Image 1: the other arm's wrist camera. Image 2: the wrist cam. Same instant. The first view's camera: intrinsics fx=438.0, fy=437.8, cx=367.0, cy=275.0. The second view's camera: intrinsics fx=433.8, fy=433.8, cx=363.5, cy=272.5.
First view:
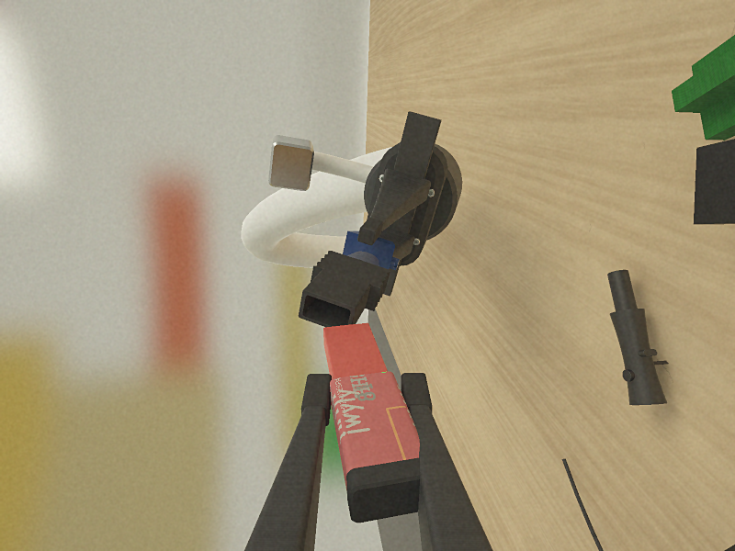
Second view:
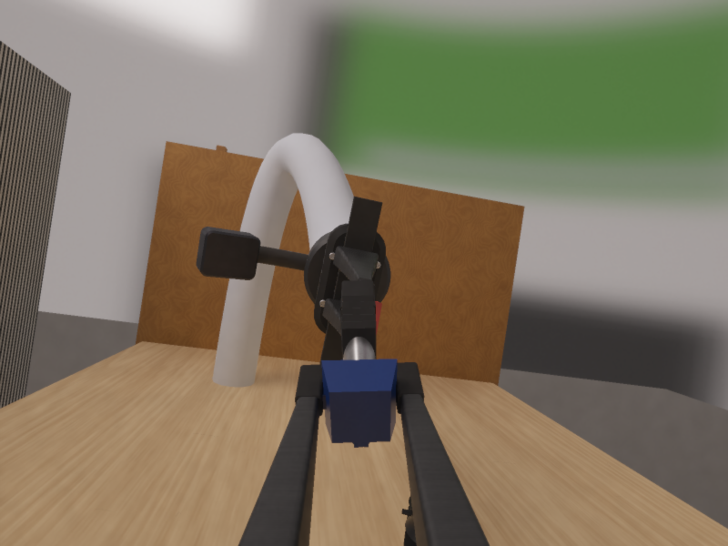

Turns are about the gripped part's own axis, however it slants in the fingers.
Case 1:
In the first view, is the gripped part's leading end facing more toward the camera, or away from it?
Toward
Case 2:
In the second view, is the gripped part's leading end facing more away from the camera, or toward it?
Away
